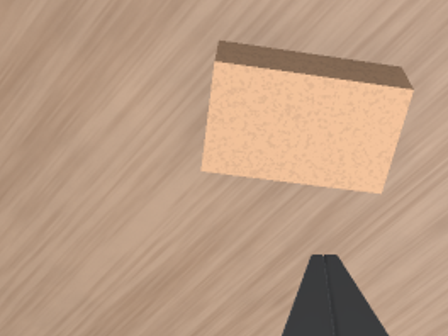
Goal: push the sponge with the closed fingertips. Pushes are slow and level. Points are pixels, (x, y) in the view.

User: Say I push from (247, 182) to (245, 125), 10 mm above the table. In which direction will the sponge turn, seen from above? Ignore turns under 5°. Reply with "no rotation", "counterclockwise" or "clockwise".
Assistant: clockwise

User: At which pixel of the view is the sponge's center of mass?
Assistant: (301, 118)

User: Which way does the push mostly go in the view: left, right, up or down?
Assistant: up
